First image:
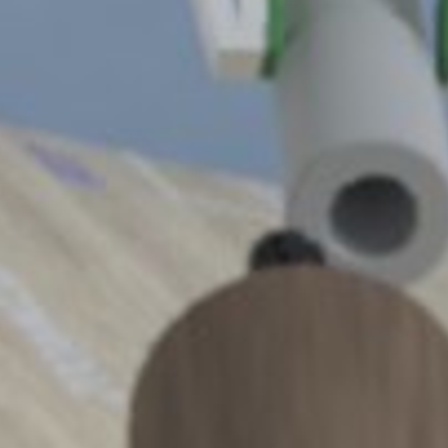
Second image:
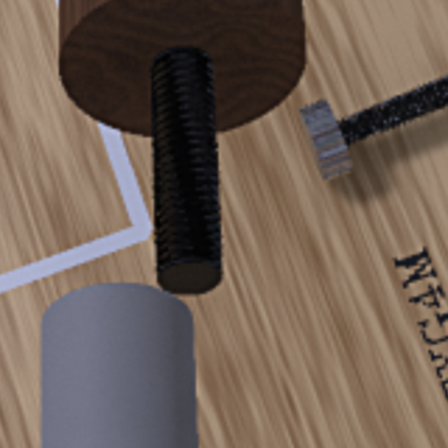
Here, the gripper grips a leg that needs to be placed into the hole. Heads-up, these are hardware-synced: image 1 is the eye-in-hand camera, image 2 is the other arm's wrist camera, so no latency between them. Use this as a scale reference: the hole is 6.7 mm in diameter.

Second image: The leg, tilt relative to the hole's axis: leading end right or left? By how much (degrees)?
0°
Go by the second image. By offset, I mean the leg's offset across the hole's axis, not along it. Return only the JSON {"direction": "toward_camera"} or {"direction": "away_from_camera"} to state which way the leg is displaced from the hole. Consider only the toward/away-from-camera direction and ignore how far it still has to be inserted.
{"direction": "away_from_camera"}
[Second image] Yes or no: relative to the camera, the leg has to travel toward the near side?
Yes
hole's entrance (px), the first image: (372, 218)
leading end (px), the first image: (286, 263)
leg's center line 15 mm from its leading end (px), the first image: (295, 363)
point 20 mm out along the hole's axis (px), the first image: (391, 349)
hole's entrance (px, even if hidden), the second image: (117, 319)
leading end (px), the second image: (189, 279)
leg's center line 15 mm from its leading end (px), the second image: (184, 137)
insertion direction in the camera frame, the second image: [-0.02, 0.90, -0.44]
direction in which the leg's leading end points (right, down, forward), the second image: [-0.02, 0.90, -0.44]
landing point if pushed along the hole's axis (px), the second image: (191, 329)
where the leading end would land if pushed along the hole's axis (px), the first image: (283, 232)
